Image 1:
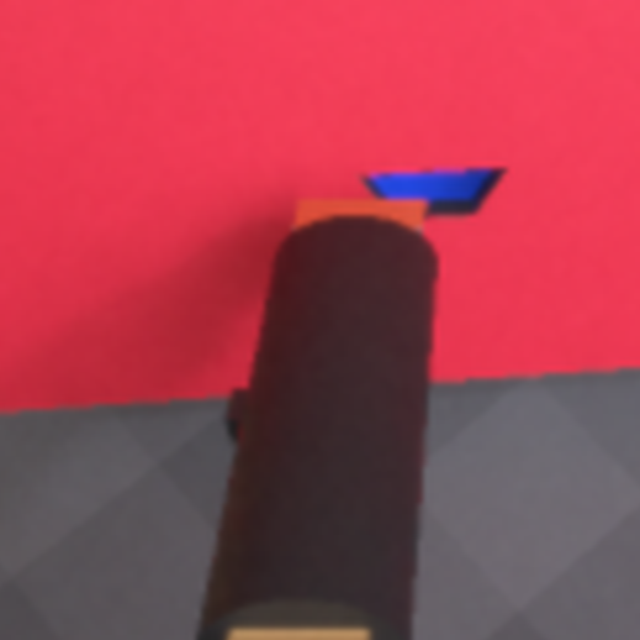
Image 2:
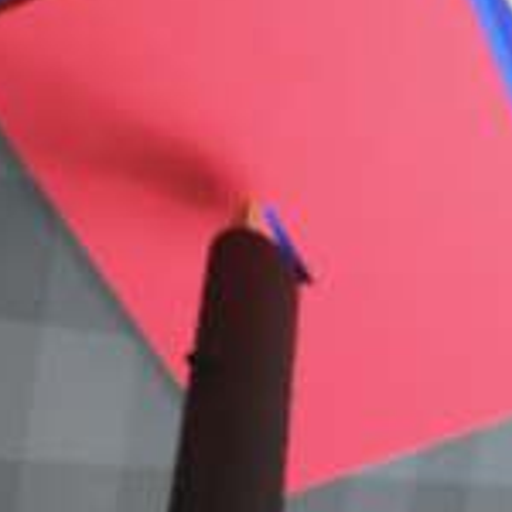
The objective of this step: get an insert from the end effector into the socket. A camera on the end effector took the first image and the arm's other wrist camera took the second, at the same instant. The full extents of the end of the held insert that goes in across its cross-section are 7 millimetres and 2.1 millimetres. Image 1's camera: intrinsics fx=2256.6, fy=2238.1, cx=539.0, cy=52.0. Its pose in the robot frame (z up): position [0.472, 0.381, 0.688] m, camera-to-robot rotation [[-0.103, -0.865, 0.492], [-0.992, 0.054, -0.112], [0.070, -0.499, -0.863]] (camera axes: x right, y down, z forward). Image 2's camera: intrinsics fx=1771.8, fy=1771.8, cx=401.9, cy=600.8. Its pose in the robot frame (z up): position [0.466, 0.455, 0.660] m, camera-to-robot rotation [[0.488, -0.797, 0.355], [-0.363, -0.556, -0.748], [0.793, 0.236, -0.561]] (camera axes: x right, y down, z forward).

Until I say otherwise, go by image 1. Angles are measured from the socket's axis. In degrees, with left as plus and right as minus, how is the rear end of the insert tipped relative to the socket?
+8°
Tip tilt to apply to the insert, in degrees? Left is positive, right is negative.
+8°
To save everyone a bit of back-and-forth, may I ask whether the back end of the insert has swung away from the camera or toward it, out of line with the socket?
Away
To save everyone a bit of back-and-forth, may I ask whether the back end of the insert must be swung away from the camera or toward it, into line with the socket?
Toward
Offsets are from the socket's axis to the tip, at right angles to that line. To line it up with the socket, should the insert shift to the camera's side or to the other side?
the other side
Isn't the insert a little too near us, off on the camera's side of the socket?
Yes
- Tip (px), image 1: (363, 213)
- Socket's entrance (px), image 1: (434, 194)
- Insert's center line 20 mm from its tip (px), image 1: (334, 423)
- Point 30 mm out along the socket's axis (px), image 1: (488, 479)
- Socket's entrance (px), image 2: (275, 253)
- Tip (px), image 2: (259, 234)
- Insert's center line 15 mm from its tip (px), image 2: (244, 364)
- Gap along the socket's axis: 2.7 mm
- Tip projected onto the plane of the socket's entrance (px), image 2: (257, 211)
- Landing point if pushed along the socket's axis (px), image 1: (361, 192)
